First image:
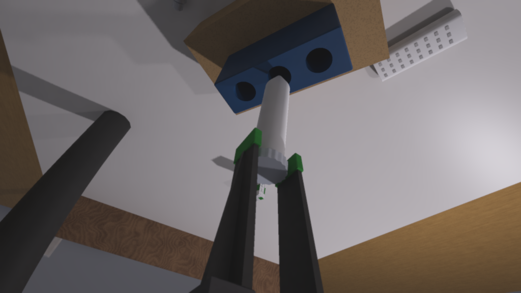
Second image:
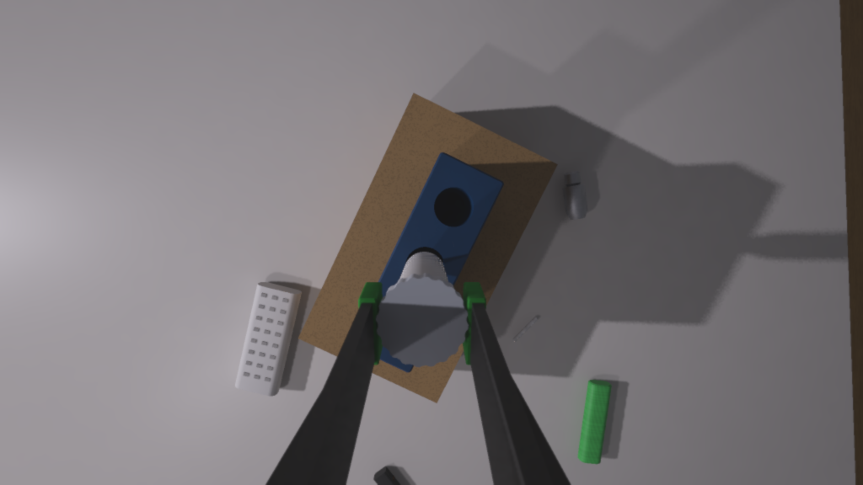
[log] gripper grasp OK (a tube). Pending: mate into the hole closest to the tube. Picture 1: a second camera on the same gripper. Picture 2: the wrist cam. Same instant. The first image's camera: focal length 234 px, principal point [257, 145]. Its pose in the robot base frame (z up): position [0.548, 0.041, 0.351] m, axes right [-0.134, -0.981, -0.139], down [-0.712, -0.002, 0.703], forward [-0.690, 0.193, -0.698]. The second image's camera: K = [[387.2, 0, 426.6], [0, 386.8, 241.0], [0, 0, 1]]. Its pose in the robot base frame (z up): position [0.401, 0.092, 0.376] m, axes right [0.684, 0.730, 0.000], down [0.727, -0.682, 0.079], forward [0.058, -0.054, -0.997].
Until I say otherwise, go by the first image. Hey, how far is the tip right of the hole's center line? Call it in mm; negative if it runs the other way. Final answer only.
+0.2
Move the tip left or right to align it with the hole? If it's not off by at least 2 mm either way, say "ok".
ok
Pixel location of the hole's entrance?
[279, 77]
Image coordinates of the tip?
[279, 78]
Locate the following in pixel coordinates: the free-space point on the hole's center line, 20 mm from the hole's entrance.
[277, 87]
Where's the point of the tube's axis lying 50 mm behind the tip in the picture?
[274, 105]
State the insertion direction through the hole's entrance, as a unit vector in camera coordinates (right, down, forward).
[0.14, -0.70, 0.70]
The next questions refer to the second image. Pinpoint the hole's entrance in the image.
[424, 266]
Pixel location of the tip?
[424, 266]
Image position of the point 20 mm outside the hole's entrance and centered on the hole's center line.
[424, 271]
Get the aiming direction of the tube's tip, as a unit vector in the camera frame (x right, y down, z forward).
[0.00, -0.08, 1.00]
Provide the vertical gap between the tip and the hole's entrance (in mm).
1.3 mm
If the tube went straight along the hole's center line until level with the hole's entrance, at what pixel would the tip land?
[424, 266]
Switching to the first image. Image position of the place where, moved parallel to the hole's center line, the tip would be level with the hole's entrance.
[279, 77]
